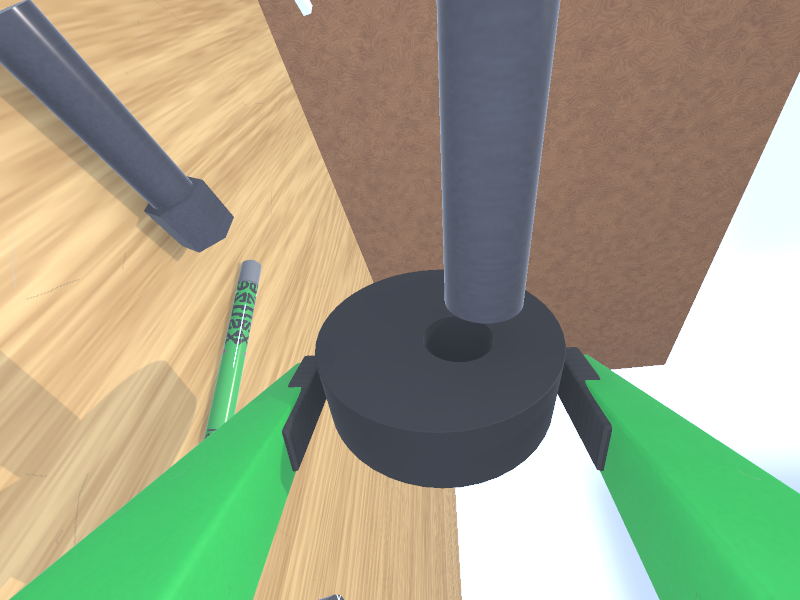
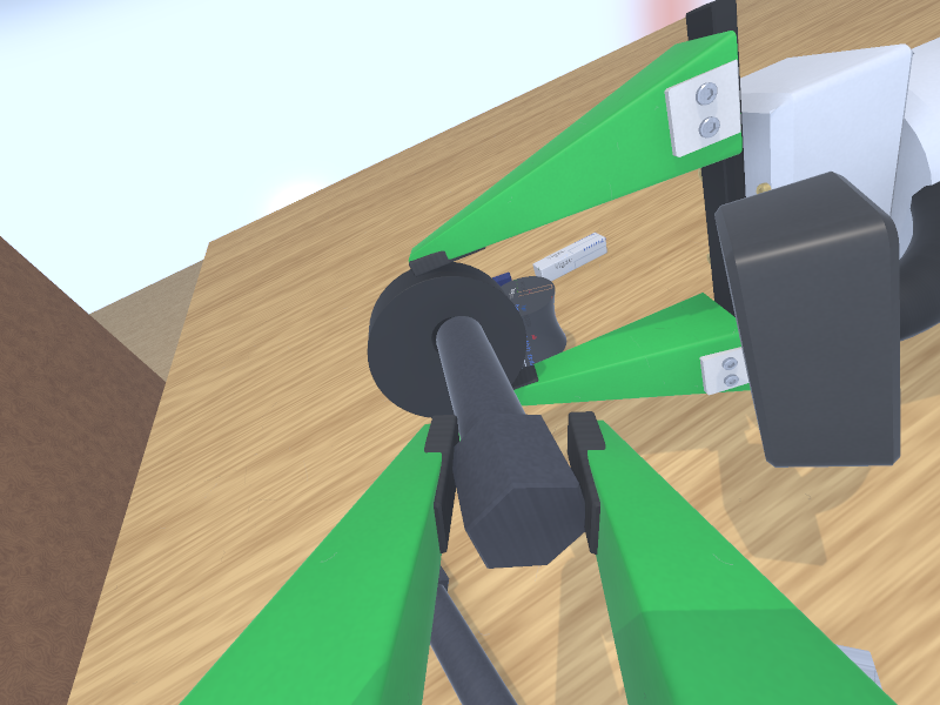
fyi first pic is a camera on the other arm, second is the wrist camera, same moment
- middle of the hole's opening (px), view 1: [458, 337]
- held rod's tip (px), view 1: [483, 300]
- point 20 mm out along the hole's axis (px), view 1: [457, 259]
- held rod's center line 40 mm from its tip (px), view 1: [493, 65]
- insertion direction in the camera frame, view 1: [0.09, 0.84, 0.54]
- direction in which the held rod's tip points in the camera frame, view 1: [0.09, 0.84, 0.54]
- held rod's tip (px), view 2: [460, 338]
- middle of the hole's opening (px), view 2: [454, 337]
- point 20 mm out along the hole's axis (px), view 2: [463, 366]
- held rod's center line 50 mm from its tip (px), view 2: [498, 439]
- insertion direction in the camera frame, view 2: [-0.19, -0.46, 0.87]
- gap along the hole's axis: 1.2 cm
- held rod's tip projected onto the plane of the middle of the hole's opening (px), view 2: [454, 323]
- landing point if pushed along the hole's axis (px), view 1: [481, 343]
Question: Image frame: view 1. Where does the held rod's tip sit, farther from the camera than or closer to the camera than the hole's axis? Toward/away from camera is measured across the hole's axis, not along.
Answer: closer
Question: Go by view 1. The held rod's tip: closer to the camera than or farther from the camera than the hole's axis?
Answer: closer
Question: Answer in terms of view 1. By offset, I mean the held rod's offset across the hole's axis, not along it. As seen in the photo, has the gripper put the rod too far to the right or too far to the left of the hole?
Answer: It has put it too far to the right.
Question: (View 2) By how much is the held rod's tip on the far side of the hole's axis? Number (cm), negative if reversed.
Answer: -0.5
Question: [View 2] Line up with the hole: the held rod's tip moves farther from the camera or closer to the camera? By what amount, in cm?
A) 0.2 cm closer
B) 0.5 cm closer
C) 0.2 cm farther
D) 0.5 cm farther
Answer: D
